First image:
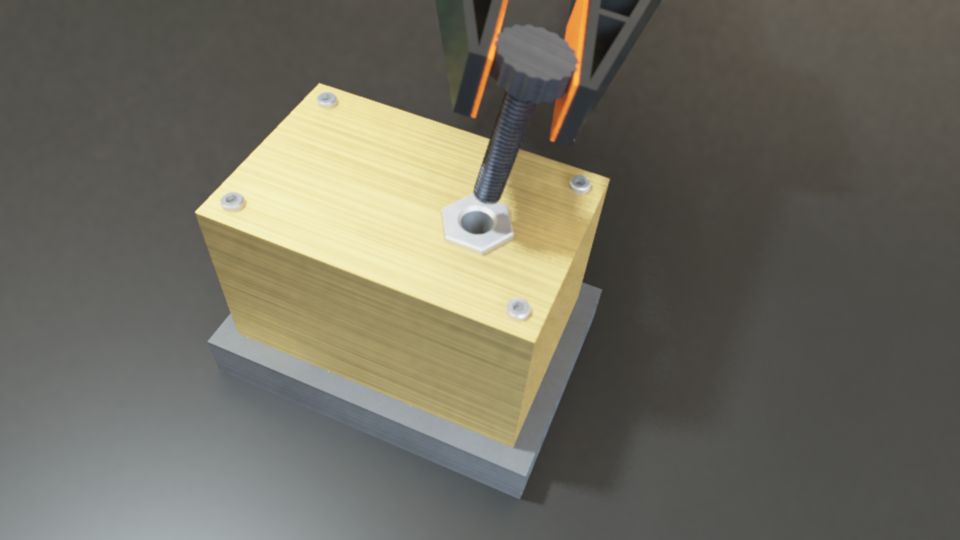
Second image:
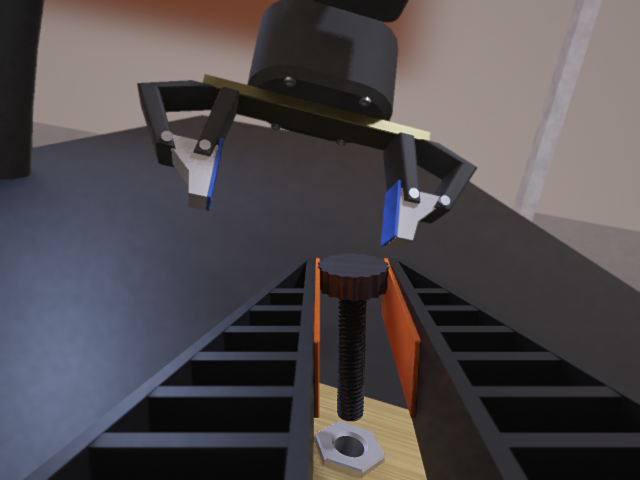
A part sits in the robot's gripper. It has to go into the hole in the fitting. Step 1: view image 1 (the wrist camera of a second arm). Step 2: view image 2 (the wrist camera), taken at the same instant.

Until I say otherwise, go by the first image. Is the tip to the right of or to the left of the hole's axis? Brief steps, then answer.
Tip at (486, 194), hole at (477, 220)
Gap along the axis ≈ 7.9 mm
Pushed straight in, it lands at (484, 221)
Its miss has a component of 7.2 px to the right
Scale that way ≈ 4.75 px/mm
Offset = 7.2 / 4.75 = 1.5 mm
So: right
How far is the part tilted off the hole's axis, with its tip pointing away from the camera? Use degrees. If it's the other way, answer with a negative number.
+1
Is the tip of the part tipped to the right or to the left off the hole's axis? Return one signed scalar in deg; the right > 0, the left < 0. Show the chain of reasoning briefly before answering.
Tip at (486, 194)
30 mm back along its center line: (528, 76)
If it were straight, that would be at (498, 69)
The difference has a component of 30.8 px to the right
At about 5.87 px/mm, that's 30.8 / 5.87 = 5.2 mm
Its top leans asin(5.2 / 30) = 10° that way, so its tip points to the left
So: -10
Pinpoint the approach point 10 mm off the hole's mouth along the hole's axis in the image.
(479, 185)
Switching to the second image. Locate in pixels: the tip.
(350, 413)
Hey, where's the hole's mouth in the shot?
(350, 443)
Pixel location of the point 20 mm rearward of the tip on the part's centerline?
(351, 332)
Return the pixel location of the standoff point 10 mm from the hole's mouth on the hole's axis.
(358, 406)
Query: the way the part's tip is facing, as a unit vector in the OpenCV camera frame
[0.00, 0.96, 0.29]
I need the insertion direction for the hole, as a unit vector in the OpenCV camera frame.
[-0.18, 0.94, 0.29]
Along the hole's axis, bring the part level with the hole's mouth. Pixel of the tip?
(343, 442)
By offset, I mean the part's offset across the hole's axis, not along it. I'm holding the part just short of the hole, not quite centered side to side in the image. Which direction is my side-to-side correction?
Rightward.
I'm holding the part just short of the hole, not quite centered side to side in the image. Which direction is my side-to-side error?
Leftward.
